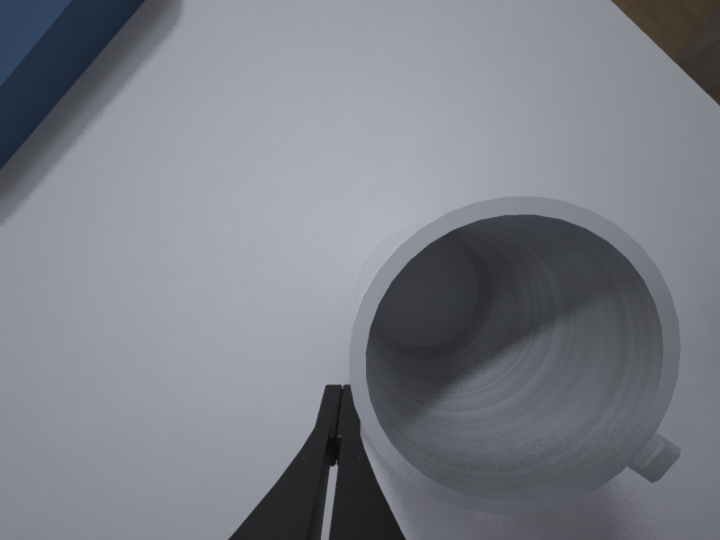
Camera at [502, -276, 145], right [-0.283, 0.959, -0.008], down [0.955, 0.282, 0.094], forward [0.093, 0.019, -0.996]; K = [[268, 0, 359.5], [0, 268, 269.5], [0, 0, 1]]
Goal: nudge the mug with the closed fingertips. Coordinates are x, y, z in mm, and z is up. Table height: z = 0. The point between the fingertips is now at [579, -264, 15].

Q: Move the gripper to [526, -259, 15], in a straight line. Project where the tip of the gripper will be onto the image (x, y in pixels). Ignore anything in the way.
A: [381, 300]

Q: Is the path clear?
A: No

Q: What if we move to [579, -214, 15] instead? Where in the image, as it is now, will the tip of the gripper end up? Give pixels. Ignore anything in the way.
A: [435, 422]
